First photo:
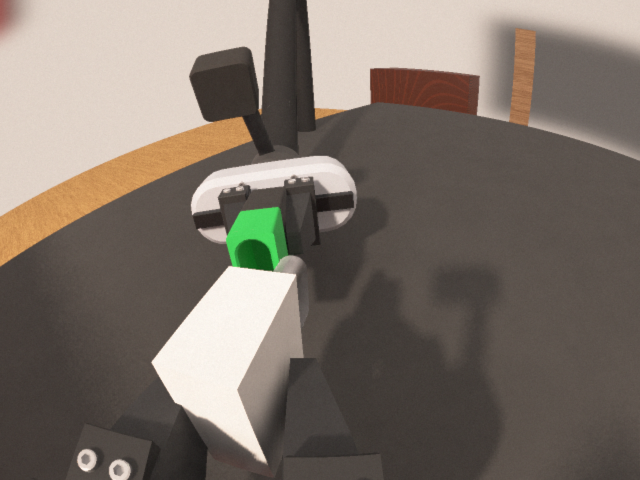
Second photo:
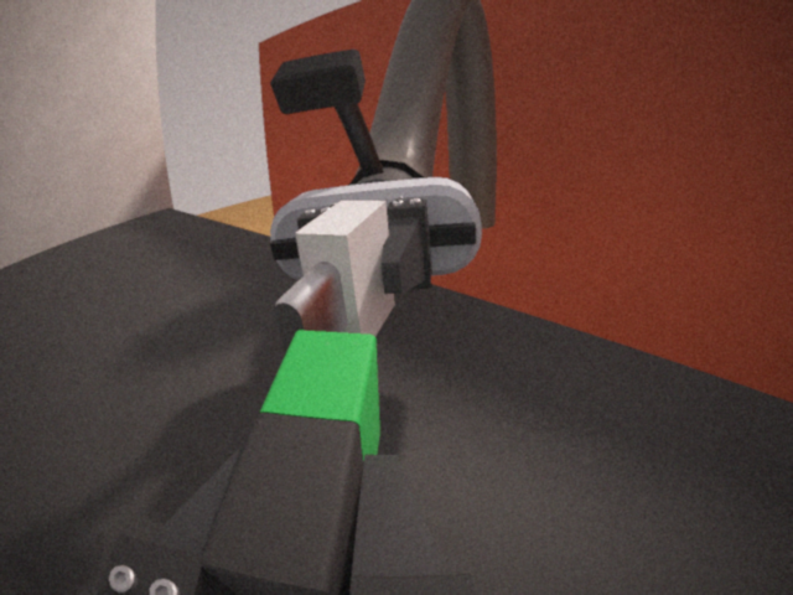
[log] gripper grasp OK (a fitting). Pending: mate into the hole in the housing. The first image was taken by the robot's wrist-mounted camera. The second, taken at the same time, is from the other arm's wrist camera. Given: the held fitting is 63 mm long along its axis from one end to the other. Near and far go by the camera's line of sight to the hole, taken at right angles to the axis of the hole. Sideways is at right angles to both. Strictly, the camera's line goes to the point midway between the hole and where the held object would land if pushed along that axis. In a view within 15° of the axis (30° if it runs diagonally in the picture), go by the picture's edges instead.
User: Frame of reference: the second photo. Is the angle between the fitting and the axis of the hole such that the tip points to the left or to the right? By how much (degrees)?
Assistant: Left, 13°

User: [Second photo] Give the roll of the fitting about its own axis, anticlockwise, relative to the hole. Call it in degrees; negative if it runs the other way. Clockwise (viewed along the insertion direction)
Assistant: -4

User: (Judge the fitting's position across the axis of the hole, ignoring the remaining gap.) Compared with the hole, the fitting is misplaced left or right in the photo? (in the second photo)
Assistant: Left

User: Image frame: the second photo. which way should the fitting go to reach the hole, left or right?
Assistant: right

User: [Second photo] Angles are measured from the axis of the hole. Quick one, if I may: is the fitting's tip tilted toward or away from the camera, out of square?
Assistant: Away

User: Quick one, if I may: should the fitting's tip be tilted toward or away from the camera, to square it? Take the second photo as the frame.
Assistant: Toward
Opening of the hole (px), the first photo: [257, 274]
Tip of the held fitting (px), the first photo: [295, 286]
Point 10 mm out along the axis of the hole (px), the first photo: [254, 287]
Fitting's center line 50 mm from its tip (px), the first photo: [242, 394]
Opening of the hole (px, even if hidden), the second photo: [341, 388]
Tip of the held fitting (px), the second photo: [293, 340]
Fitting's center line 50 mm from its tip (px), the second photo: [356, 268]
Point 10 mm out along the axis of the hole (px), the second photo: [347, 365]
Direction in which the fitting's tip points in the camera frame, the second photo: [-0.31, 0.50, -0.81]
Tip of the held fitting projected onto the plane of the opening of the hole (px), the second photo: [278, 374]
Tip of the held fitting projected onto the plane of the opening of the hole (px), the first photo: [297, 264]

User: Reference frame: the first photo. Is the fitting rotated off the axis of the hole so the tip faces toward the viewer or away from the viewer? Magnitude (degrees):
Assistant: Toward, 4°

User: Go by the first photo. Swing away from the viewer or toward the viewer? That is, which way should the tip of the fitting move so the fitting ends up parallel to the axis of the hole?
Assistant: Away

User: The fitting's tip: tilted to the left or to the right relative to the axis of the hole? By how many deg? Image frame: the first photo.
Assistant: Right, 13°
